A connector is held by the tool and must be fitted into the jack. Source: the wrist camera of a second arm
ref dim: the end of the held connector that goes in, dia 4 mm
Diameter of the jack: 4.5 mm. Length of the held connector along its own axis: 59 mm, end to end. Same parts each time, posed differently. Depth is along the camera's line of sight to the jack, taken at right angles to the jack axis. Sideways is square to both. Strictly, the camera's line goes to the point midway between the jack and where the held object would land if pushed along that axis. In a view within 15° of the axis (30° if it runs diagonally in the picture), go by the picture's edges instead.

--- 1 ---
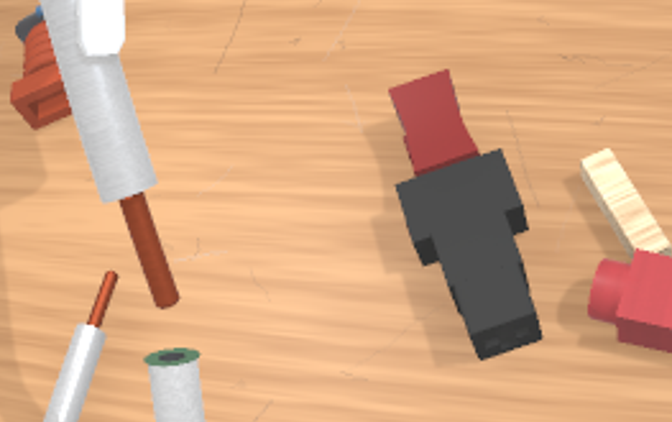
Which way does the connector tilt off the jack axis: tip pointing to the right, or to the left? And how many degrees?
14° right
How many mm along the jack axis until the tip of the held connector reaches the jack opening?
9.4 mm

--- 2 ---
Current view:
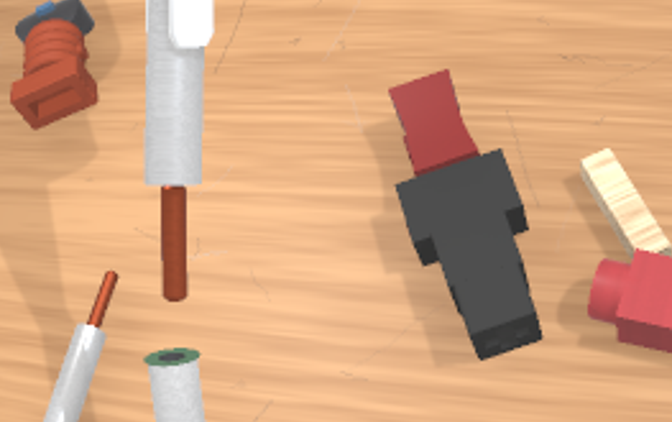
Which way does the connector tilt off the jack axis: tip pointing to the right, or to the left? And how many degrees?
4° left
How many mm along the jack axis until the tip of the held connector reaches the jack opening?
9.0 mm

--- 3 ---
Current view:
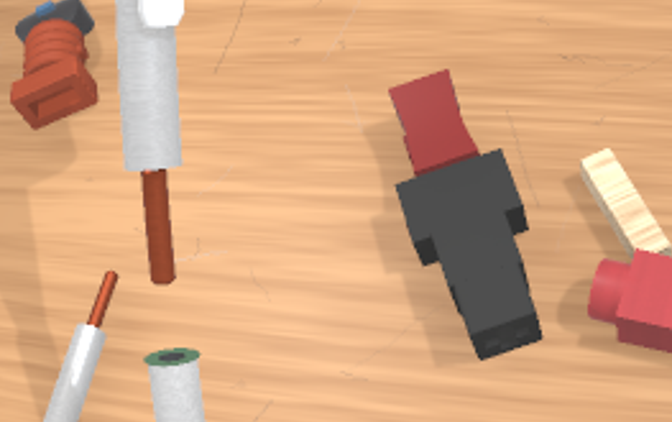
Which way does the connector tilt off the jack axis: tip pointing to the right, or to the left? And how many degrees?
0°
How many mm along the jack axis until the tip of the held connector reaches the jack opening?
11.9 mm

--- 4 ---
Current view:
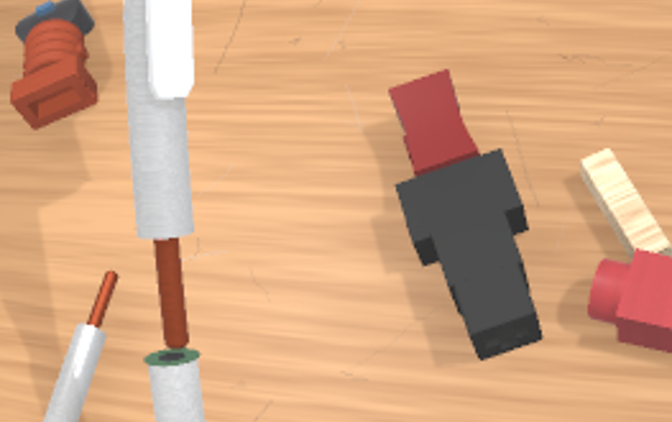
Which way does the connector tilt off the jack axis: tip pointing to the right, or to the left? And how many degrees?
0°
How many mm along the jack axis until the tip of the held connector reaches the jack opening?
1.5 mm

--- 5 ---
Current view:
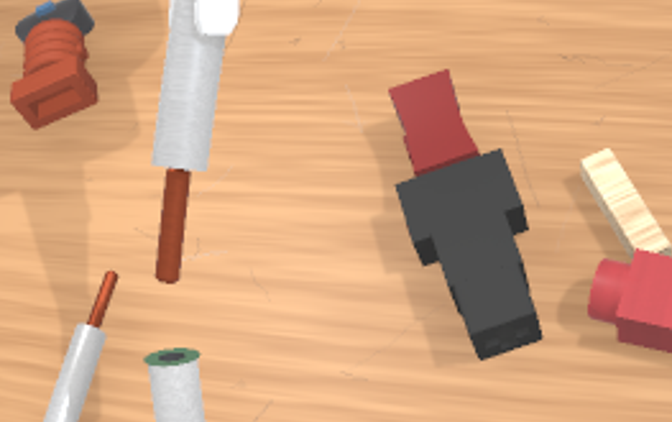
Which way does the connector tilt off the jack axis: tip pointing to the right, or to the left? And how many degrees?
11° left
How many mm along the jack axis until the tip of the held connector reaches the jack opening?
11.5 mm

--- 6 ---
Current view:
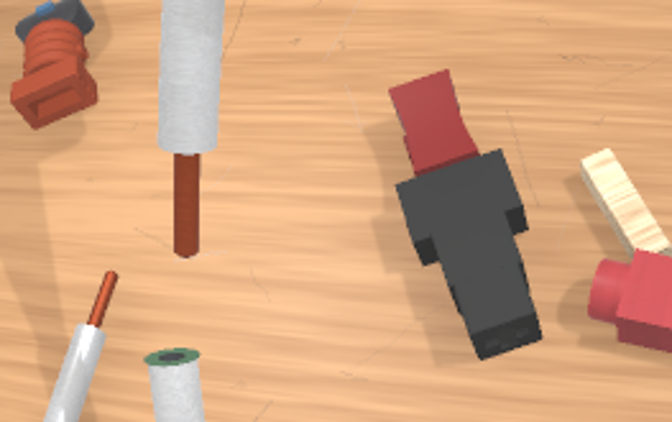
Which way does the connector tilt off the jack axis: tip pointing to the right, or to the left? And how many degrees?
5° left
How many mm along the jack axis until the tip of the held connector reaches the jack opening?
16.0 mm
